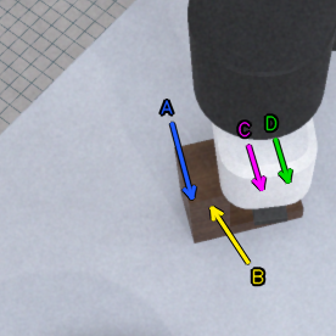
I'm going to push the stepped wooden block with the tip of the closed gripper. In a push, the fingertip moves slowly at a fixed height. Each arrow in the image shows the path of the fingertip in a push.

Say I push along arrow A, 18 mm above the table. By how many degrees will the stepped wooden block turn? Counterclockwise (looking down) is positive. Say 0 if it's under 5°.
41

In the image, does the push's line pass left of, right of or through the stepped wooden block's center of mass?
Left of it

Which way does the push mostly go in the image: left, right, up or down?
down

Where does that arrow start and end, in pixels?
From [172, 123] to [191, 197]
